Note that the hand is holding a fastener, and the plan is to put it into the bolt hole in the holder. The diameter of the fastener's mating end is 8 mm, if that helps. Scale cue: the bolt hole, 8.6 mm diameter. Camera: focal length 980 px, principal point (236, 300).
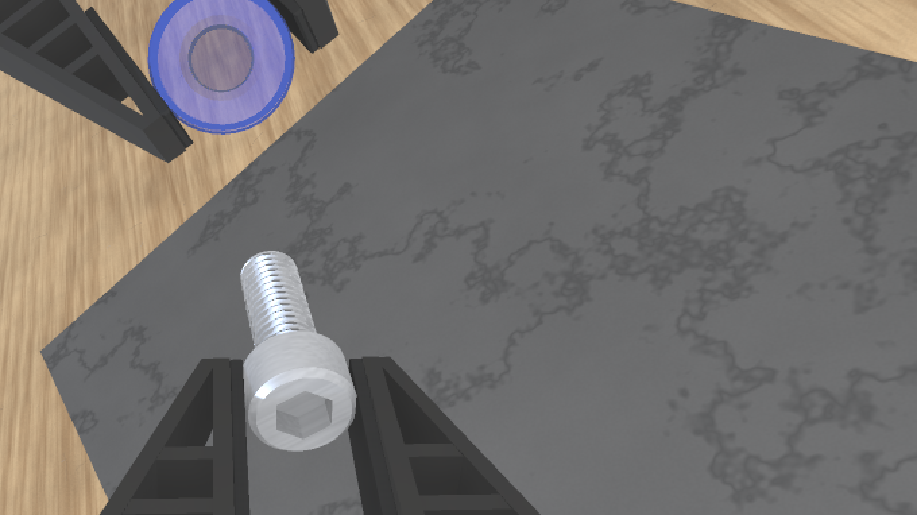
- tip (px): (268, 274)
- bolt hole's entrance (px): (221, 58)
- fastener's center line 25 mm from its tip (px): (299, 395)
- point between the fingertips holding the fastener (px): (294, 387)
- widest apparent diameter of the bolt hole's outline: 68 px
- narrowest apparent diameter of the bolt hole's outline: 66 px
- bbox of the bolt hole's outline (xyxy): [188, 24, 254, 92]
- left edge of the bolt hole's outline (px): (187, 58)
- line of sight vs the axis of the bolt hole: 1 deg
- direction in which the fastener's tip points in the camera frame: [-0.11, -0.58, 0.81]
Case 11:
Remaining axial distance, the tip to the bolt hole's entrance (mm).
Hard to tell from nearly end-on: probably 0 to 5 mm. A look from the side would settle it.
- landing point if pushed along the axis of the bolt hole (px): (268, 271)
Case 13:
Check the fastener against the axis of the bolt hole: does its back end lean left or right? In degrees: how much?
right, 6 deg
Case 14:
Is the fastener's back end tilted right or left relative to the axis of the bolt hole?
right
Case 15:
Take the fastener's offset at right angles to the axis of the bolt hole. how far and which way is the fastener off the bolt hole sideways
6.3 mm right
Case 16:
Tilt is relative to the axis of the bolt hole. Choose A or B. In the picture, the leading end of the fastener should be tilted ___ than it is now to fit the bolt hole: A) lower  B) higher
A
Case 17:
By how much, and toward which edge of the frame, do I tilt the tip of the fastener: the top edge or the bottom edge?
22° toward the bottom edge
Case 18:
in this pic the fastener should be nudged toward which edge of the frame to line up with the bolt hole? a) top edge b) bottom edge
a
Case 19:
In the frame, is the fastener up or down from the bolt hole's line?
It's down from the line in the frame.
